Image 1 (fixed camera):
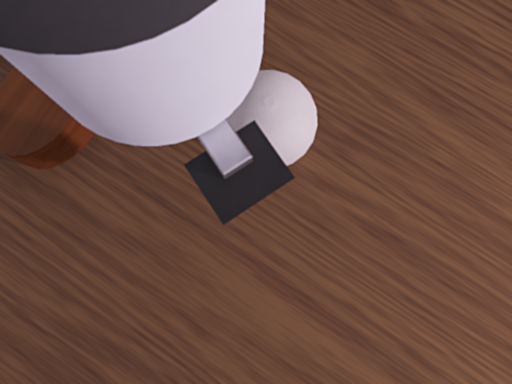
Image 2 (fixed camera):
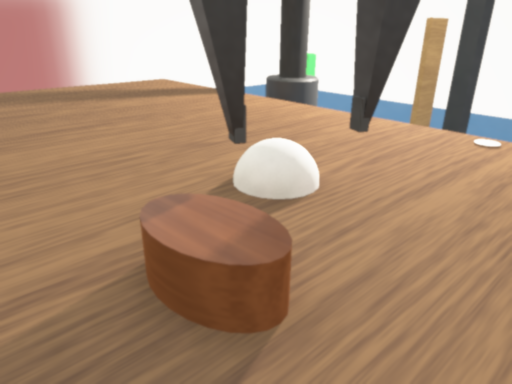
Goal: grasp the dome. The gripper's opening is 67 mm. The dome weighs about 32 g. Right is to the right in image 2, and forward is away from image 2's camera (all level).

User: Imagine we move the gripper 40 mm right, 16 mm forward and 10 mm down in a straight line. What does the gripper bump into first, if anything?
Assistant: Nothing
